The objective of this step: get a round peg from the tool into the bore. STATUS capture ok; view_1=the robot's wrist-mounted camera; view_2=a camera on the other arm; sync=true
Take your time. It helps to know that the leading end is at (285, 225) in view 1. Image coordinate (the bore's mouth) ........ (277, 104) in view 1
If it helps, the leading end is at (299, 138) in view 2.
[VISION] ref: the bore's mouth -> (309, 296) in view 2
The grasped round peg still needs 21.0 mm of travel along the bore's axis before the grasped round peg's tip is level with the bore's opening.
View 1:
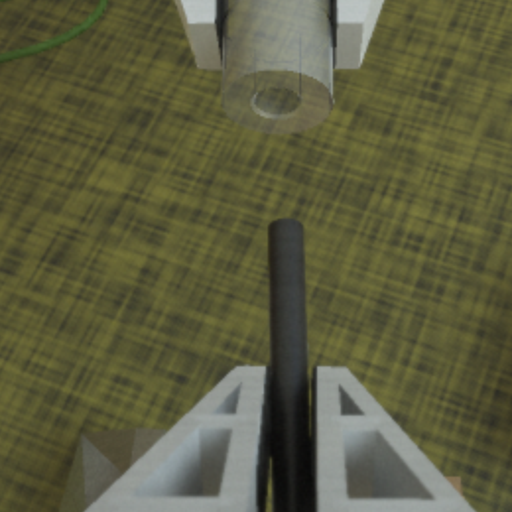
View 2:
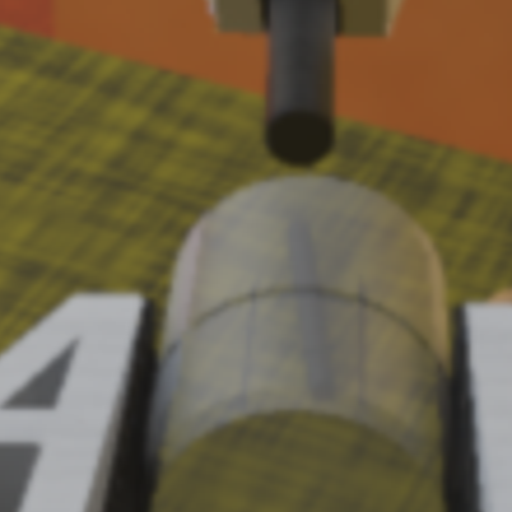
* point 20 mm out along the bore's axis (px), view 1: (277, 222)
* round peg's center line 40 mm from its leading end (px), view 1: (292, 496)
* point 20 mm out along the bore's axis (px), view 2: (316, 153)
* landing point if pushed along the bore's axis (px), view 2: (288, 285)
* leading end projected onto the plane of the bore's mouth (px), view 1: (285, 101)

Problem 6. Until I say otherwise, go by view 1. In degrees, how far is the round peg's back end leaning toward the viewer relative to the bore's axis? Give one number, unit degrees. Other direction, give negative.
3

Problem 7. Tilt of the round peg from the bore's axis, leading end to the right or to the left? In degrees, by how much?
left, 1°

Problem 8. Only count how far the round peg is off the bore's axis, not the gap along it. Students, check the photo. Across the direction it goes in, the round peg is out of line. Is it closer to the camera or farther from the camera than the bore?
Closer

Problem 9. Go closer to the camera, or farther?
Farther.

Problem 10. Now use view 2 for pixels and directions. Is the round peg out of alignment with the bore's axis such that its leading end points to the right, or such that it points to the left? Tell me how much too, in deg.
right, 1°
